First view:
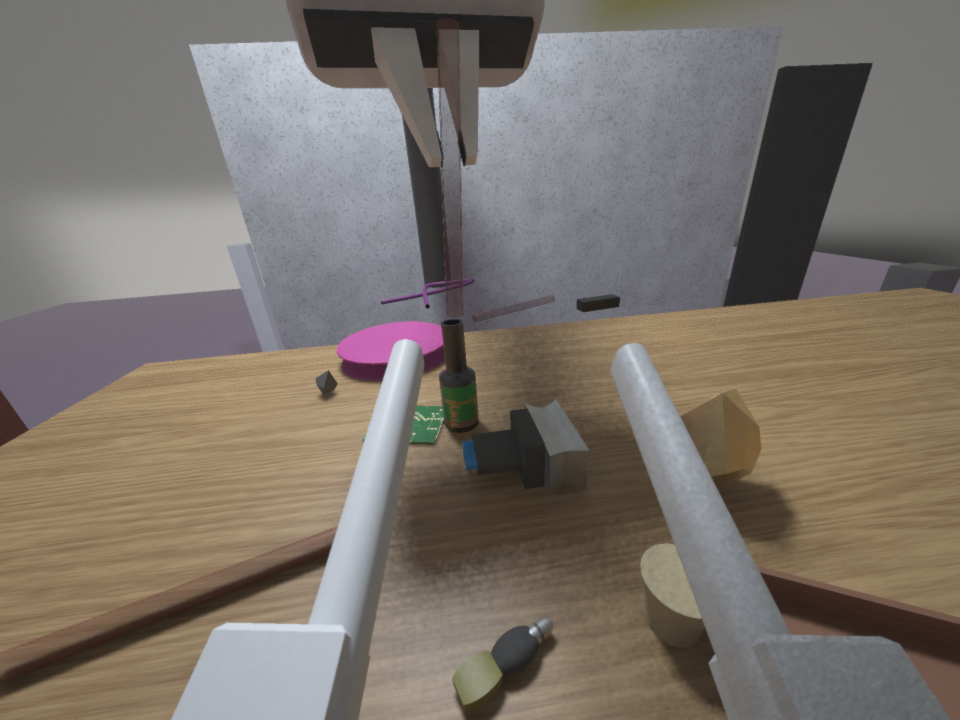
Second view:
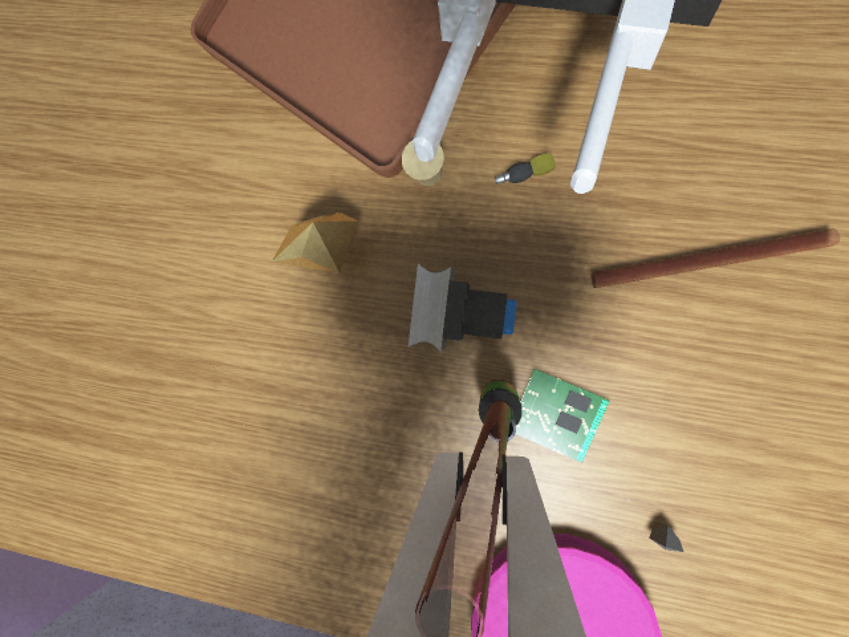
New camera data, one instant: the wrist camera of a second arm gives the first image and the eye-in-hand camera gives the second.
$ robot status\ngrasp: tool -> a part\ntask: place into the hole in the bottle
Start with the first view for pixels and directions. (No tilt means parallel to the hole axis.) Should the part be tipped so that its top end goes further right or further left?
left
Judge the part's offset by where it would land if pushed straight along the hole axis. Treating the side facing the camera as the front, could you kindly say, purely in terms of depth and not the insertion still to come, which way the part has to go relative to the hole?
Toward the back
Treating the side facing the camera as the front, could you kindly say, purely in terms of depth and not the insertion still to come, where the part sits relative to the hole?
In front of it
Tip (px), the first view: (454, 315)
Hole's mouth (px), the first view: (451, 322)
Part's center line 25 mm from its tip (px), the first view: (453, 270)
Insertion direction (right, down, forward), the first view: [0.06, 0.91, 0.42]
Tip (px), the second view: (499, 412)
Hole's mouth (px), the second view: (501, 428)
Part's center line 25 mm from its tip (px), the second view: (496, 426)
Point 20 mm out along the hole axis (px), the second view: (502, 441)
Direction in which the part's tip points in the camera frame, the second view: [0.21, -0.02, 0.98]
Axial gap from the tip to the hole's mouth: 7.1 mm
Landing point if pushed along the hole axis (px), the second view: (499, 408)
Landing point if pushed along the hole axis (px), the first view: (456, 326)
